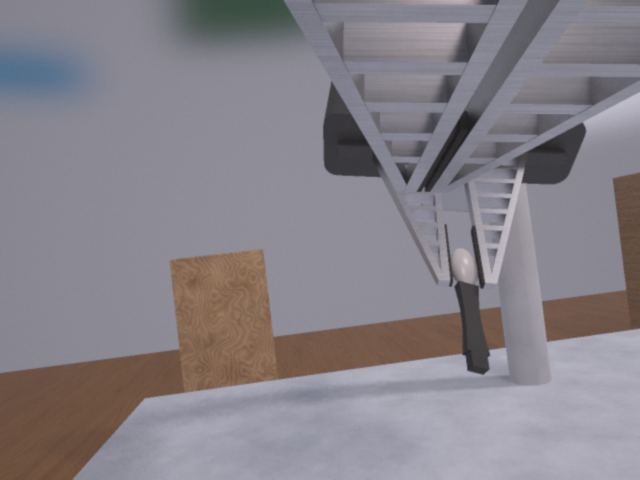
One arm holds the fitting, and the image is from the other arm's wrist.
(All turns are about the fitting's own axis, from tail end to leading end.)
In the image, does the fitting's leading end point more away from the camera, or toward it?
toward
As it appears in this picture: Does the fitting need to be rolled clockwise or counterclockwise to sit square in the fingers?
counterclockwise
